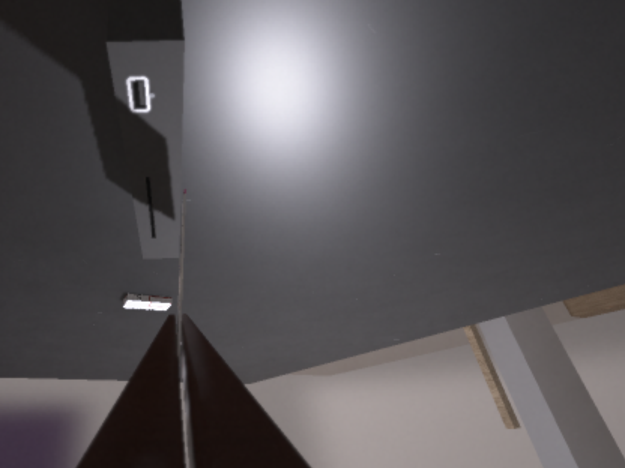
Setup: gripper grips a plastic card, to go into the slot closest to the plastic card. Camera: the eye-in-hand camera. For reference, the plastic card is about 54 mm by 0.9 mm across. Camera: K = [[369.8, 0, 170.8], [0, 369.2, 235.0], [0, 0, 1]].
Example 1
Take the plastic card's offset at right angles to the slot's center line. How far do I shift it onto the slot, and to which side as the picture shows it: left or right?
15.7 mm to the left

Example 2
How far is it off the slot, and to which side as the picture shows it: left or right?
15.7 mm to the right

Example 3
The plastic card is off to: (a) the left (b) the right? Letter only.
b

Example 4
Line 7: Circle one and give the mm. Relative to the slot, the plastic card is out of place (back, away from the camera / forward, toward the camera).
Forward, toward the camera, 12.4 mm

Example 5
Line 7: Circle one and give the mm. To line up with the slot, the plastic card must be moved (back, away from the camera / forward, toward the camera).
Back, away from the camera, 12.4 mm

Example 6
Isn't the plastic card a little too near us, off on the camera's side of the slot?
Yes

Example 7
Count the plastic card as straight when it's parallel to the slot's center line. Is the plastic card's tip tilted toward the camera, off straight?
Yes.

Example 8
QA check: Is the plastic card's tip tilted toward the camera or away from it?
The tip is tilted 8° toward the camera.

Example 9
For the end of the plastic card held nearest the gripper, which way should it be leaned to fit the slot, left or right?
right

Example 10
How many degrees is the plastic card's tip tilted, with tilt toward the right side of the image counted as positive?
5°

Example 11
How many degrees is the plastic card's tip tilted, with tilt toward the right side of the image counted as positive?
5°
